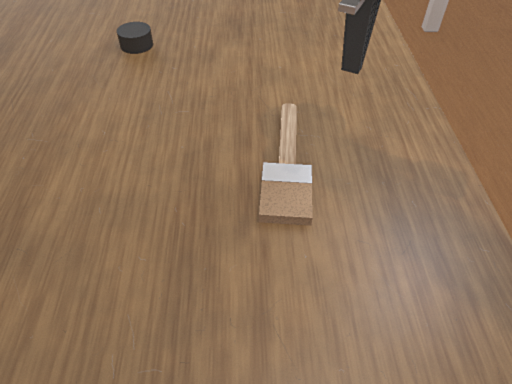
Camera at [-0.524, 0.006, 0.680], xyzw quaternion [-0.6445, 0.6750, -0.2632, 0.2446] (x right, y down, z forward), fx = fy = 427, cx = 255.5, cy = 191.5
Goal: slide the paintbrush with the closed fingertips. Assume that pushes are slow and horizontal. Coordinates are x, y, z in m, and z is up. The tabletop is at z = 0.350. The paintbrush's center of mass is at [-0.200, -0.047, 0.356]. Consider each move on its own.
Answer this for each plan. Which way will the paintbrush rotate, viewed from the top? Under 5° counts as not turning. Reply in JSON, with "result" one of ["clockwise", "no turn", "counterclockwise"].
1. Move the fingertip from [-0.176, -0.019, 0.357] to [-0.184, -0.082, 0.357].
{"result": "clockwise"}
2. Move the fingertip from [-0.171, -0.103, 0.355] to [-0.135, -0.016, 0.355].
{"result": "counterclockwise"}
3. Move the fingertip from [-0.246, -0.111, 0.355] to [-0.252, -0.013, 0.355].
{"result": "clockwise"}
